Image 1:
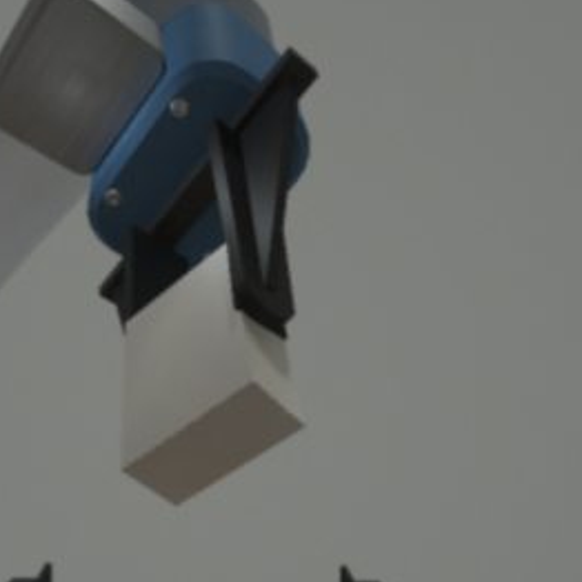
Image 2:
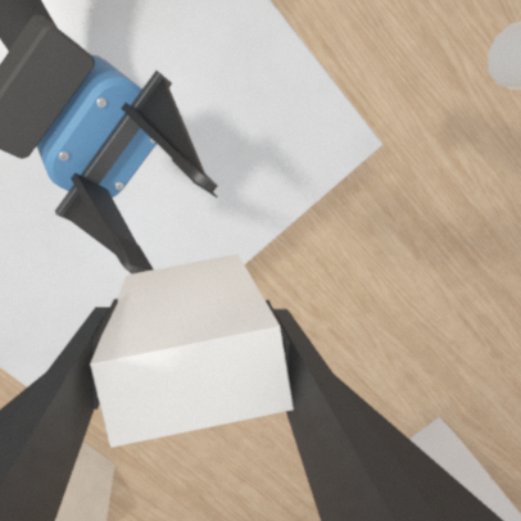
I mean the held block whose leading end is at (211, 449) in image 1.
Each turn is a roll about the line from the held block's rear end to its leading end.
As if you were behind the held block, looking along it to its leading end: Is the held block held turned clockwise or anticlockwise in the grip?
Anticlockwise
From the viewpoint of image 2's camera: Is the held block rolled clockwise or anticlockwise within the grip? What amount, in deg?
11° anticlockwise
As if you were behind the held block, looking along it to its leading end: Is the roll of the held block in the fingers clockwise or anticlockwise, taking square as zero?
Anticlockwise
